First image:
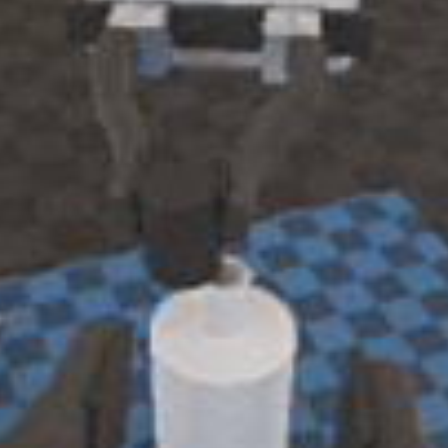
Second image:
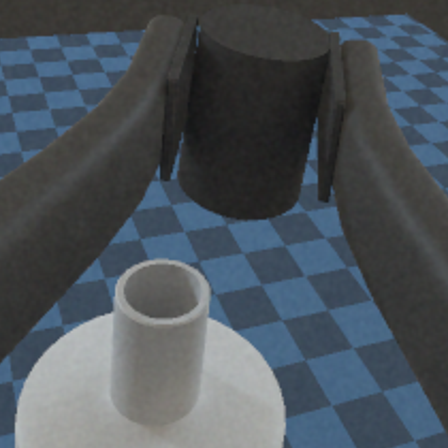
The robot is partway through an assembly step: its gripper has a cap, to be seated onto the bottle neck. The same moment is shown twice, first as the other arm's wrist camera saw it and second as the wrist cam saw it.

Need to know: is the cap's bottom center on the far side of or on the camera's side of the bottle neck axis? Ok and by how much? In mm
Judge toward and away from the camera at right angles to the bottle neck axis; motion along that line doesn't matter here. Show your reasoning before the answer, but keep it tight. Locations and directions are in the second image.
The second image: bottom at (238, 181), bottle neck at (163, 290)
The first image: bottom at (185, 266), bottle neck at (223, 273)
Let g be the gap along the axis, d the offset away from the second image's camera, and s the offset to the right in the second image
s ≈ 9.8 mm
In the second image it looks 16.4 mm out along the axis: 0.76 g + 0.65 d - 0.03 s = 16.4
In the first image it looks 1.7 mm out along the axis: 0.74 g - 0.67 d + 0.01 s = 1.7
Solving: g = 12.3 mm, d = 11.2 mm
=> 11.2 mm to the far side
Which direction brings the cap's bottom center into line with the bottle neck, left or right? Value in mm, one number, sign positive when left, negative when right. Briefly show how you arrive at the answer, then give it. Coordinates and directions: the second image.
Bottom at (238, 181), bottle neck at (163, 290)
Gap along the axis ≈ 12.3 mm
Pushed straight on, it lands at (231, 246)
Its miss has a component of 63.1 px right
Scale that way ≈ 6.41 px/mm
Offset = 63.1 / 6.41 = 9.8 mm
=> 9.8
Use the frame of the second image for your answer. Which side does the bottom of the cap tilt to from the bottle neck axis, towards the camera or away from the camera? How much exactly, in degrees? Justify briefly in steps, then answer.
Bottom at (238, 181)
20 mm back along its center line: (259, 68)
If it were straight, that would be at (251, 67)
The difference has a component of 0.4 px towards the camera
At about 2.88 px/mm, that's 0.4 / 2.88 = 0.1 mm
Its back end leans asin(0.1 / 20) = 0° that way
=> 0°
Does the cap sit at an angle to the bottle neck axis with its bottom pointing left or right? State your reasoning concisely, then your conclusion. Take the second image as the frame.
Bottom at (238, 181)
20 mm back along its center line: (259, 68)
If it were straight, that would be at (251, 67)
The difference has a component of 7.6 px right
At about 6.66 px/mm, that's 7.6 / 6.66 = 1.1 mm
Its back end leans asin(1.1 / 20) = 3° that way, so its bottom points left
=> left
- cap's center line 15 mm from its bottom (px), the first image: (180, 221)
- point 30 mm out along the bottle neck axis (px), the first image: (225, 186)
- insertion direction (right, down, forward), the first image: [0.00, 0.75, 0.66]
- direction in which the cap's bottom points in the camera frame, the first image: [0.05, 0.75, 0.66]
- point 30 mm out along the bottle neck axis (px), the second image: (178, 111)
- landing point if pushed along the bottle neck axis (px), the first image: (185, 301)
